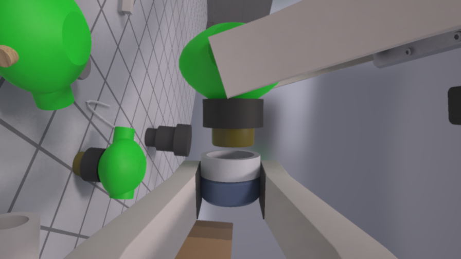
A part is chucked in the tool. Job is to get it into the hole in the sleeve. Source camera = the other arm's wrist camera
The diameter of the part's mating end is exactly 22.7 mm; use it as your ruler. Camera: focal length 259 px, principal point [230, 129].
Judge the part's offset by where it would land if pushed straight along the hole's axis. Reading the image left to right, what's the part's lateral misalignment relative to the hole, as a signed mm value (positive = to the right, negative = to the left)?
+1 mm
